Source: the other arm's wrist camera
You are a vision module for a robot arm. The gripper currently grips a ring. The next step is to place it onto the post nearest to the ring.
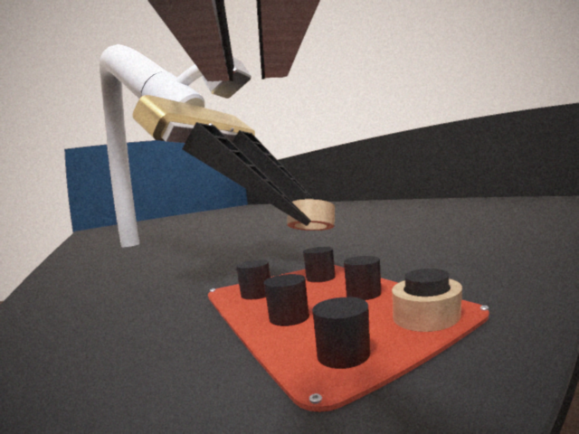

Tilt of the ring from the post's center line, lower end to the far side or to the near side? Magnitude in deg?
near side, 20°
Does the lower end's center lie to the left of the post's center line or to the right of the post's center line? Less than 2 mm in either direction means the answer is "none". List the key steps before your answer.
Lower end at (310, 226), post at (318, 249)
Gap along the axis ≈ 19.4 mm
Pushed straight on, it lands at (313, 249)
Its miss has a component of 4.9 px left
Scale that way ≈ 1.25 px/mm
Offset = 4.9 / 1.25 = 3.9 mm
Answer: left
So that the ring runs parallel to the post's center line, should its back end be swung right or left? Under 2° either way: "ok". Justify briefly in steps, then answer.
Lower end at (310, 226)
10 mm back along its center line: (311, 213)
If it were straight, that would be at (309, 213)
The difference has a component of 1.6 px right
At about 1.25 px/mm, that's 1.6 / 1.25 = 1.3 mm
Its back end leans asin(1.3 / 10) = 7° that way, so its lower end points left
Answer: left
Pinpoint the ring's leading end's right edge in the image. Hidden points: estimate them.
(334, 226)
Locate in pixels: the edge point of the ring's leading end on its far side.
(310, 230)
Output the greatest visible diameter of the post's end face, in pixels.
30 px
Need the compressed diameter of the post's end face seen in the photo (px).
6 px
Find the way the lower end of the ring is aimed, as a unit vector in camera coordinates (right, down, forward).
[-0.04, 0.97, -0.23]
